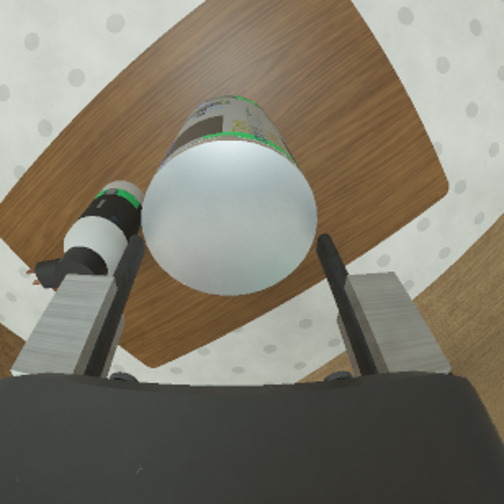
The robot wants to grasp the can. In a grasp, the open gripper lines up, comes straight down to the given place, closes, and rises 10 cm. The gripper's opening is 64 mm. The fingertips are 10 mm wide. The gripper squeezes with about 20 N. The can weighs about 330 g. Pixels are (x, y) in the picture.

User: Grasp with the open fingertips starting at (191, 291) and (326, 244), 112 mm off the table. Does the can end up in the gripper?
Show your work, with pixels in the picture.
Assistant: Way in: clear.
The fingers overlap it by 10 mm from their tips.
They meet a corner or a slope.
That's too steep for friction to hold.
Answer: No
